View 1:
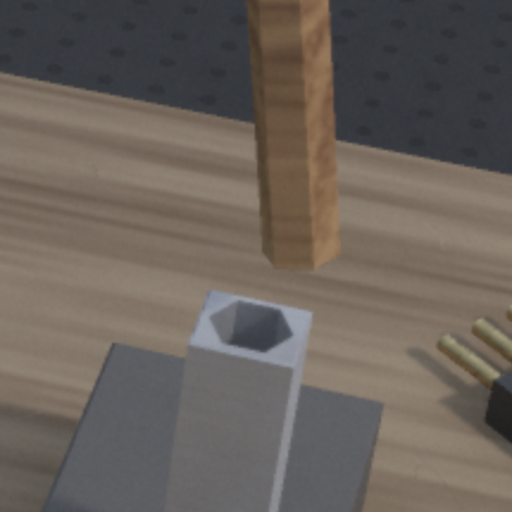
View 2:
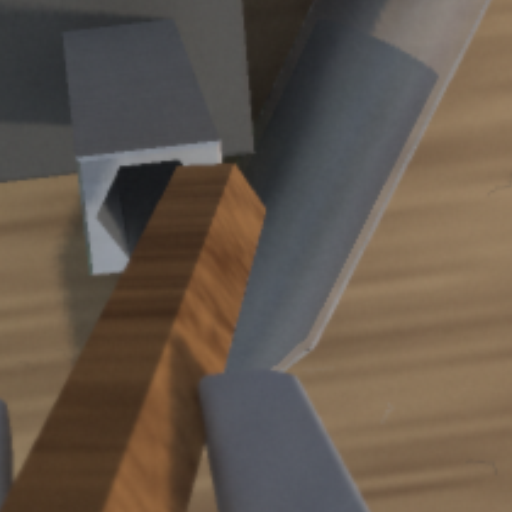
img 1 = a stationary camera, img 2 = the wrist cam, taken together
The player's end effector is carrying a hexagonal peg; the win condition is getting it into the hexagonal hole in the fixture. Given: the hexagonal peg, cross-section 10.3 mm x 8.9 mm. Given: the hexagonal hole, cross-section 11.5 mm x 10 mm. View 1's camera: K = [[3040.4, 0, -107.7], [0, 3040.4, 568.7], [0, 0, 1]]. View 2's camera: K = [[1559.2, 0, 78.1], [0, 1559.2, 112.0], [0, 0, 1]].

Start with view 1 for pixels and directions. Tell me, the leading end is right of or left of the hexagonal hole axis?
Right
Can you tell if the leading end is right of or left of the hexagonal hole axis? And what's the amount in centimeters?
Right, 0.49 cm
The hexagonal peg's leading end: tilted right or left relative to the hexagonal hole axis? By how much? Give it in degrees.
Right, 11 degrees
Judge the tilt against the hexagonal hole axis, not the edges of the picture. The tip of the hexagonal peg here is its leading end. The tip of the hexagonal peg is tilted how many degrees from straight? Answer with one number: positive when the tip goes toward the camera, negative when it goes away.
+8°
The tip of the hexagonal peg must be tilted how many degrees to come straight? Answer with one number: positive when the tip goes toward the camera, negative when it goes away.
-8°
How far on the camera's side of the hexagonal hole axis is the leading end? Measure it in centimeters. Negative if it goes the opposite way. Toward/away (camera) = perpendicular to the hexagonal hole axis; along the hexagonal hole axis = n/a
-0.29
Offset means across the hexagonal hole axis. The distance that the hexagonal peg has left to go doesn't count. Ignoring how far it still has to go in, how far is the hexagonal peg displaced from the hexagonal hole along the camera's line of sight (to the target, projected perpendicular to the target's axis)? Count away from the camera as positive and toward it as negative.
+2.9 mm
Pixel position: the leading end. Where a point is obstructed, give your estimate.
[301, 255]
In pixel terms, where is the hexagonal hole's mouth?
[251, 326]
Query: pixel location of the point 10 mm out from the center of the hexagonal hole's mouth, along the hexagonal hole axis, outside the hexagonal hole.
[261, 264]
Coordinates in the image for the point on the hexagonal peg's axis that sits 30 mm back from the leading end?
[289, 39]
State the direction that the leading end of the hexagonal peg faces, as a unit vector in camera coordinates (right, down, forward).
[0.12, 0.84, 0.53]
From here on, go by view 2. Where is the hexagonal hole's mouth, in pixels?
[154, 210]
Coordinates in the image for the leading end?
[210, 210]
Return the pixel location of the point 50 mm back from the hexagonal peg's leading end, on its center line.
[122, 435]
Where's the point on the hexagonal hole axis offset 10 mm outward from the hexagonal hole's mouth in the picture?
[163, 250]
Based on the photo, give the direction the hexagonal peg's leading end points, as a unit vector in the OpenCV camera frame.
[0.19, -0.21, 0.96]
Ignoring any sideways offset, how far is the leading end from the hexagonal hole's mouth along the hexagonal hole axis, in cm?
1.03 cm
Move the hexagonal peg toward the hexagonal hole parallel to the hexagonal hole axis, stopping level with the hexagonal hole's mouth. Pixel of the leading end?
[197, 172]
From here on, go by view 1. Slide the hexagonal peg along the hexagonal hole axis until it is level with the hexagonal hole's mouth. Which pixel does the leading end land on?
[290, 318]
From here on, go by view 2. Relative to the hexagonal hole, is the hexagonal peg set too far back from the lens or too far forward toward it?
Too far forward toward the lens, 2.7 mm.
